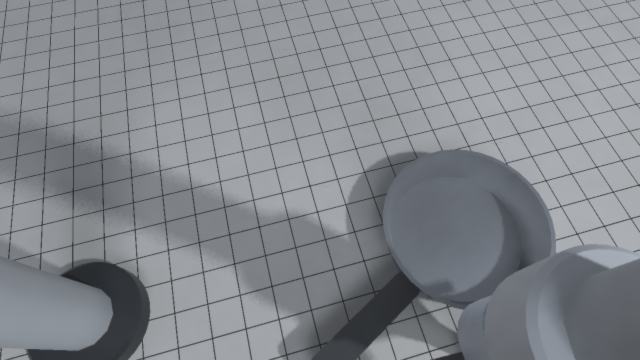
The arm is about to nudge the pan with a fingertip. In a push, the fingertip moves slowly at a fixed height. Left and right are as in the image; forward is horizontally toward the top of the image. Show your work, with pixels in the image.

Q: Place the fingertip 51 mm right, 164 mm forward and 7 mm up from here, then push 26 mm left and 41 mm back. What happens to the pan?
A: Center of mass: [452, 237]
Path: [493, 161] to [473, 201]
Looking along the push, its line passes 2 mm left of the center of mass.
That leaves almost no lever to turn it.
Answer: It slides along with almost no turn.
